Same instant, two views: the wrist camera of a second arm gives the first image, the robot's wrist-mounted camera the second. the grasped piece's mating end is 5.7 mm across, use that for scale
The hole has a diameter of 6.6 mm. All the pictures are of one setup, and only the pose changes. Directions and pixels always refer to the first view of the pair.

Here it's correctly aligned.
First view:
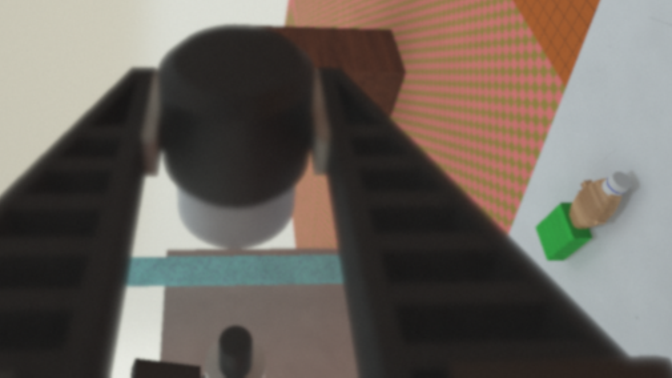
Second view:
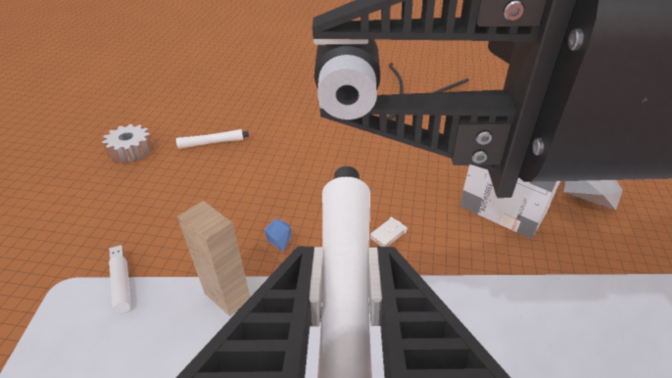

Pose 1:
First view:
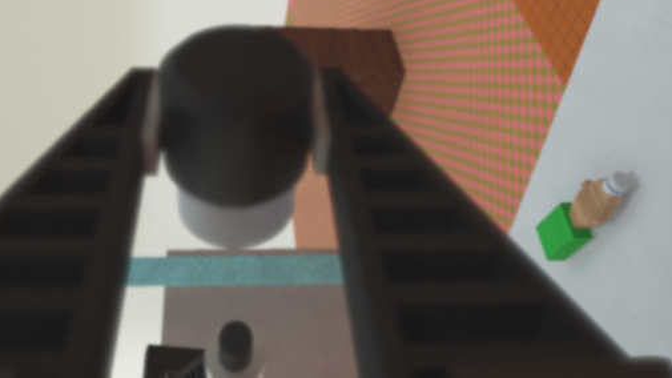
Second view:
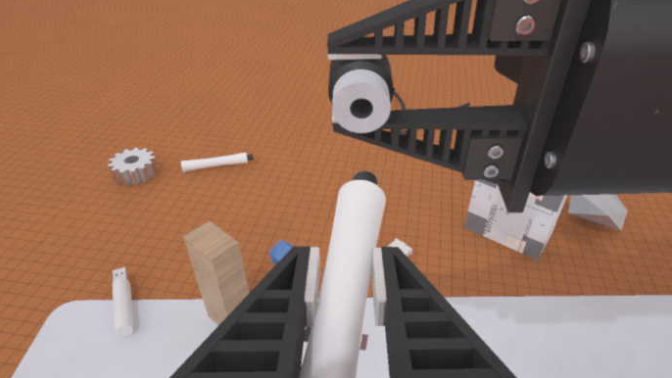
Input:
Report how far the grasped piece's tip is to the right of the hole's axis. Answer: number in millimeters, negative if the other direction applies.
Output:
0.0
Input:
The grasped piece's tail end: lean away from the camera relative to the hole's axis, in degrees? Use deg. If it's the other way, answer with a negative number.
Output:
8.4
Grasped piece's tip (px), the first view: (235, 337)
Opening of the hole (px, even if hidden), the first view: (236, 200)

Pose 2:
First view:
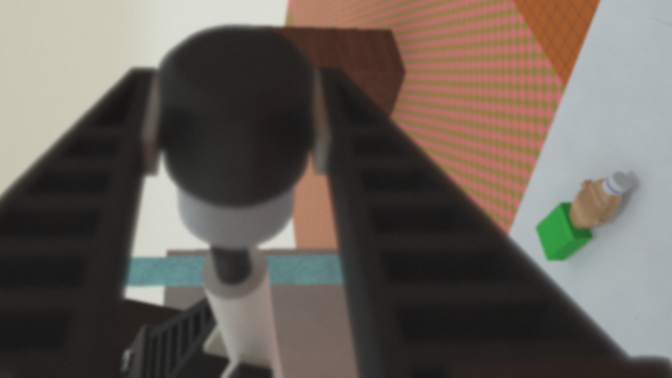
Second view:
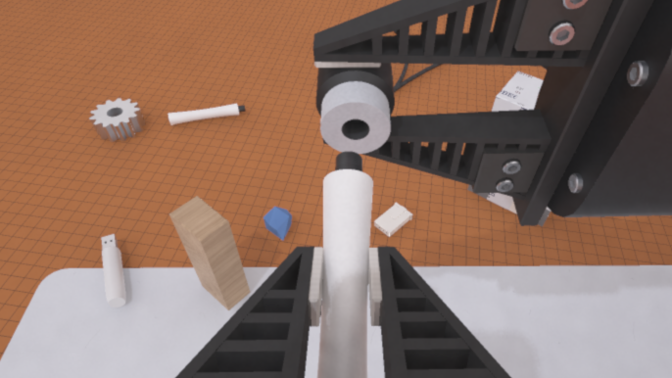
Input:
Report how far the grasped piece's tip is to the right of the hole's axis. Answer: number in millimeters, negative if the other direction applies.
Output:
-1.2
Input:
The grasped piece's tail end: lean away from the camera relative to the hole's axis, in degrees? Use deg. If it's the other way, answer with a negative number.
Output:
1.5
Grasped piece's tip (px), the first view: (228, 242)
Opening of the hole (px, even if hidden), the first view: (236, 200)

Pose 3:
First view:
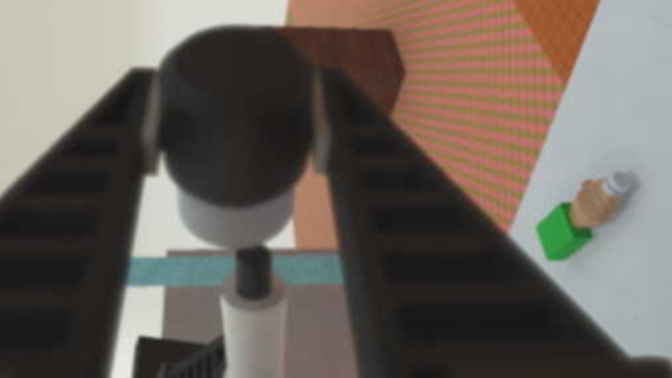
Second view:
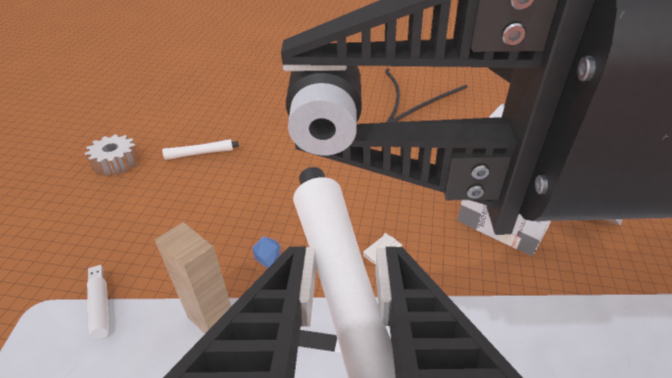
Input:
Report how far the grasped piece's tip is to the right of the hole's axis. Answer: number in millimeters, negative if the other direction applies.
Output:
2.6
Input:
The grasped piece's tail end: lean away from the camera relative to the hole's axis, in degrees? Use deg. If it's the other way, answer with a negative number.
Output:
-15.7
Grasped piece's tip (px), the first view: (253, 253)
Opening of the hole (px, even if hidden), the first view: (236, 200)

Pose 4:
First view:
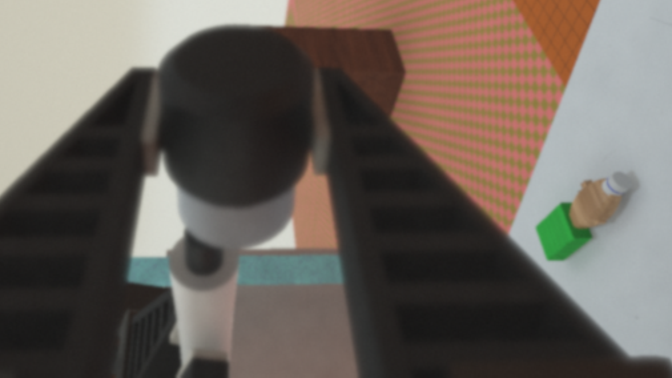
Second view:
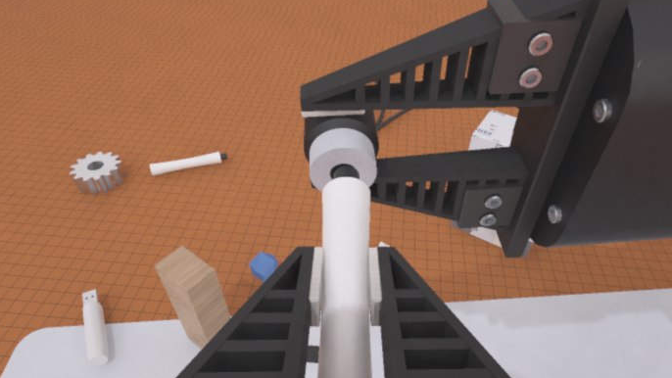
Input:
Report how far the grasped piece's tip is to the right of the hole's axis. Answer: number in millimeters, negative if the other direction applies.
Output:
-4.6
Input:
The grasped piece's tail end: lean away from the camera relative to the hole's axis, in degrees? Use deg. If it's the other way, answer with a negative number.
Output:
3.4
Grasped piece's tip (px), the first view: (203, 231)
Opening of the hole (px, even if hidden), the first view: (236, 200)
